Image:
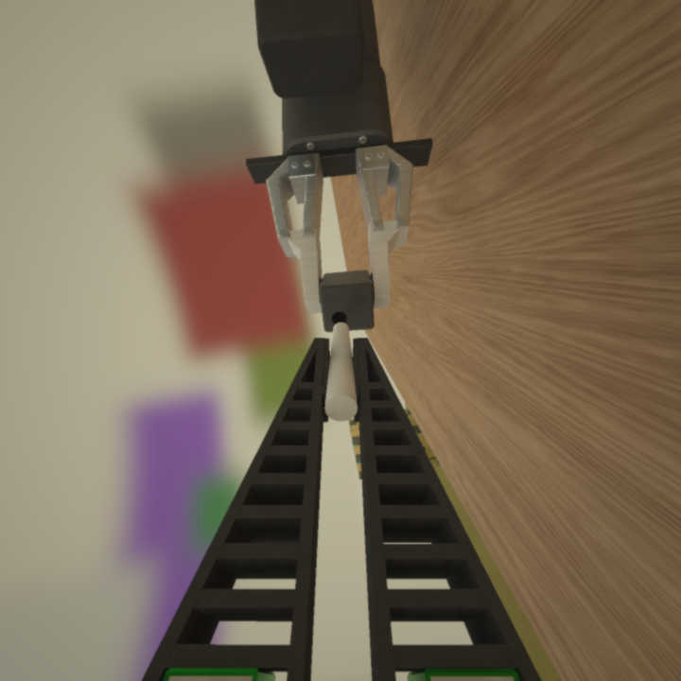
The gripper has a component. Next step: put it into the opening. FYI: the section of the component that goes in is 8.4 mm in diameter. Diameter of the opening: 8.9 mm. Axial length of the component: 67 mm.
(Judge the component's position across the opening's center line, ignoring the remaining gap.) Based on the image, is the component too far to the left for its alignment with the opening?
No
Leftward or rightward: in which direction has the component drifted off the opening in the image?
Rightward
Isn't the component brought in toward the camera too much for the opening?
No
